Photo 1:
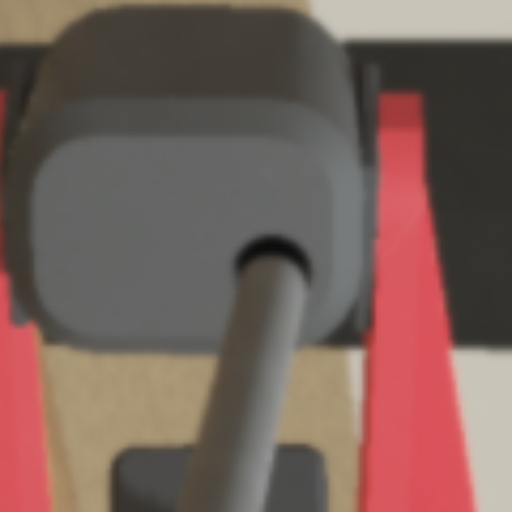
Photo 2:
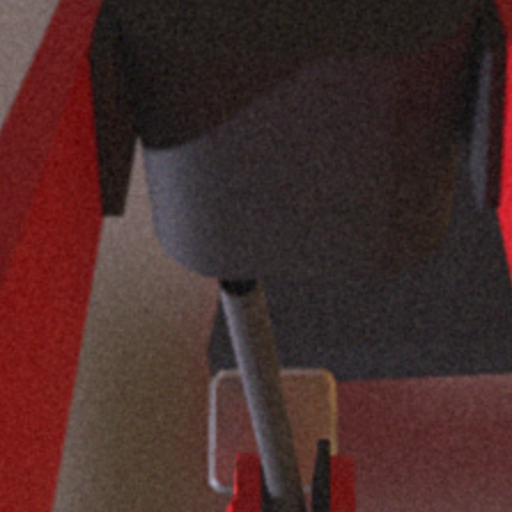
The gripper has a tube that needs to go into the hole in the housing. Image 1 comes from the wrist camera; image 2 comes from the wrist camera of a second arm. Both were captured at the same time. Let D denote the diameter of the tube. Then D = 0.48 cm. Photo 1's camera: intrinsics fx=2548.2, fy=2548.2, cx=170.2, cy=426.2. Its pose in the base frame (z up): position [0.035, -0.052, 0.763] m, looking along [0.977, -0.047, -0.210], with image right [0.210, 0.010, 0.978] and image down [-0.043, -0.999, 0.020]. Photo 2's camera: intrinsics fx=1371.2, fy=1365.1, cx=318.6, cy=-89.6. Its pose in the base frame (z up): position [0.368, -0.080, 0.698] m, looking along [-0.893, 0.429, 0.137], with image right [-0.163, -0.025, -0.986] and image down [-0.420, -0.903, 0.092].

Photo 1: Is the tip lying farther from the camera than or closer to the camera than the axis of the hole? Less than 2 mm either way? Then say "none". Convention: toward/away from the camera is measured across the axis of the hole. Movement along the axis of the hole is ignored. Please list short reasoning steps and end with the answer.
Tip at (271, 288), hole at (272, 273)
Gap along the axis ≈ 22.6 mm
Pushed straight in, it lands at (272, 194)
Its miss has a component of 78.9 px closer to the camera
Scale that way ≈ 11.99 px/mm
Offset = 78.9 / 11.99 = 6.6 mm
=> closer
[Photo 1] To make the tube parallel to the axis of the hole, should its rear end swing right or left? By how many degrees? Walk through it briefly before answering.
Tip at (271, 288)
30 mm back along its center line: (232, 454)
If it were straight, that would be at (269, 454)
The difference has a component of 36.8 px left
At about 16.67 px/mm, that's 36.8 / 16.67 = 2.2 mm
Its rear end leans asin(2.2 / 30) = 4° that way, so its tip points right
=> 4° right
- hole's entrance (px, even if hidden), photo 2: (228, 219)
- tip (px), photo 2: (239, 278)
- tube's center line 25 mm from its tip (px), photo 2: (262, 381)
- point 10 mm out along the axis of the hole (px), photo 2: (233, 272)
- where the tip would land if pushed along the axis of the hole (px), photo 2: (229, 163)
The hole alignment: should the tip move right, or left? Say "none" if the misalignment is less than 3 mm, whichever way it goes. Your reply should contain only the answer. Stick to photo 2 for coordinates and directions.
none
